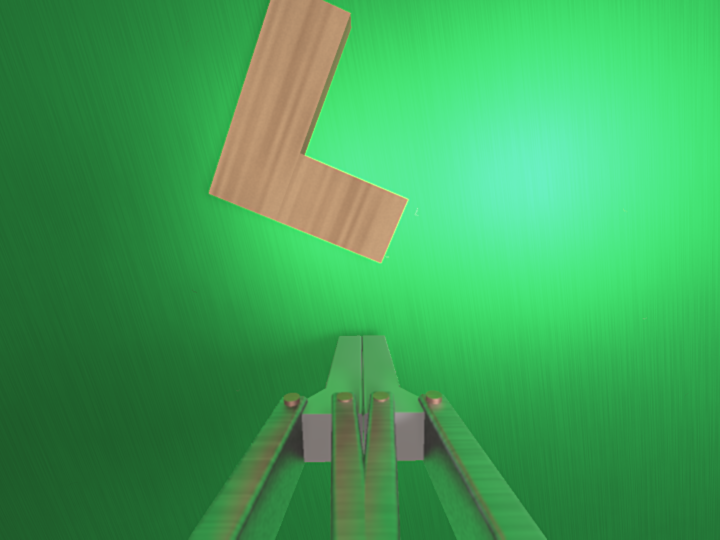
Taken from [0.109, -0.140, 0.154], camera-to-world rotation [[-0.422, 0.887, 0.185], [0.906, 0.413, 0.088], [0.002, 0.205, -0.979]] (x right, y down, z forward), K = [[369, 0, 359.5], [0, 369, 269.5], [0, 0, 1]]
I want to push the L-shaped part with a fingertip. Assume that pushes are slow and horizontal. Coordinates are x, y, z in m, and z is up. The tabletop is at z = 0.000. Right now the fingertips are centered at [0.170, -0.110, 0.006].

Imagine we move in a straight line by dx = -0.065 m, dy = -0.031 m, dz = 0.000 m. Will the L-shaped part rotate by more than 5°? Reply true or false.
true

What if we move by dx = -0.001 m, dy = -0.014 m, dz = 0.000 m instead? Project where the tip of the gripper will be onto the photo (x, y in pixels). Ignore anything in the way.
[332, 337]

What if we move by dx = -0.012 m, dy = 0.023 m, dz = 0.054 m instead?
[456, 428]
